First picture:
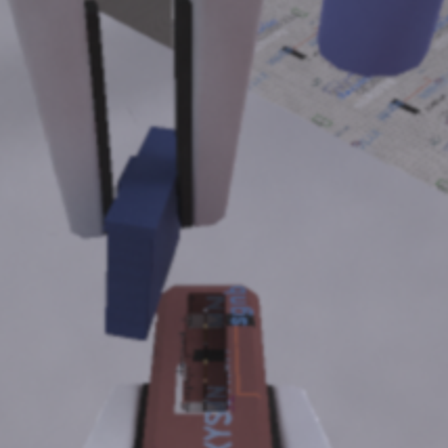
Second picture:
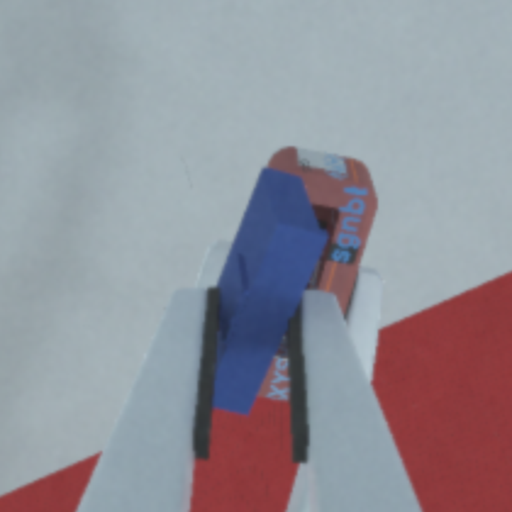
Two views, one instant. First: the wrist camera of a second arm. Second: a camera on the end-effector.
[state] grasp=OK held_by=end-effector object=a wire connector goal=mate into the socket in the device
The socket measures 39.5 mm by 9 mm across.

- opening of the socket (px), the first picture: (205, 346)
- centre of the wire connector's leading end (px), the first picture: (145, 283)
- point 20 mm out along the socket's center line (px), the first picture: (206, 264)
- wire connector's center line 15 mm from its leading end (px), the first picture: (149, 220)
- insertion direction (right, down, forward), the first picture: [0.05, 0.76, 0.65]
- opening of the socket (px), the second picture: (298, 285)
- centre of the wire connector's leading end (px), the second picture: (249, 254)
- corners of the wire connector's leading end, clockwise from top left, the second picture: (262, 165), (303, 176), (237, 334), (200, 325)
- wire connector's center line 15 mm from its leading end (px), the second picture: (256, 294)
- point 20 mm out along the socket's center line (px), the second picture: (302, 335)
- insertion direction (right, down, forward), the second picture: [0.06, -0.48, 0.87]
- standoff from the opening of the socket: 9.2 mm
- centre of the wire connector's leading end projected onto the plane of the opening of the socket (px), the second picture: (249, 234)
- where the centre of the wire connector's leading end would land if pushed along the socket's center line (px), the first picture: (146, 317)
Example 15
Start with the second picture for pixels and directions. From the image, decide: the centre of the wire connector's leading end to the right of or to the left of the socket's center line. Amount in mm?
left, 10.1 mm
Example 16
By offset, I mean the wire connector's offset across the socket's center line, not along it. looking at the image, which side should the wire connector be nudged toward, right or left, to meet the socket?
right
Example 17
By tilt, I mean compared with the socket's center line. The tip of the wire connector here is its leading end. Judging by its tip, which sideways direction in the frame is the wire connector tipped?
Left
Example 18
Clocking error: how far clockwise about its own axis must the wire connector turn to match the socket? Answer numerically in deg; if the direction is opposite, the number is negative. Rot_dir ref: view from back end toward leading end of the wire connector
-8
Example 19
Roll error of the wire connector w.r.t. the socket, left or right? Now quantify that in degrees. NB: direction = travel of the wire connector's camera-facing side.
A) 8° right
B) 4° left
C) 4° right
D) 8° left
A
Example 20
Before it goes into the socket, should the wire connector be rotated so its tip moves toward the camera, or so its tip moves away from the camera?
It should be rotated so its tip moves away from the camera.
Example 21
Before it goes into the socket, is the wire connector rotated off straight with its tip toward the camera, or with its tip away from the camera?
It's rotated with its tip toward the camera.
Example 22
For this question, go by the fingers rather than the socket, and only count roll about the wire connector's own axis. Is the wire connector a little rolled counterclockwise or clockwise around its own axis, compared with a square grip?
clockwise
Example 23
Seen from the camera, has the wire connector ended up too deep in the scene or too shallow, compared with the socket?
Too shallow
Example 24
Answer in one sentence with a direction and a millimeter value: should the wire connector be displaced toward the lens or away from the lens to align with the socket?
It should be displaced 12.9 mm away from the lens.
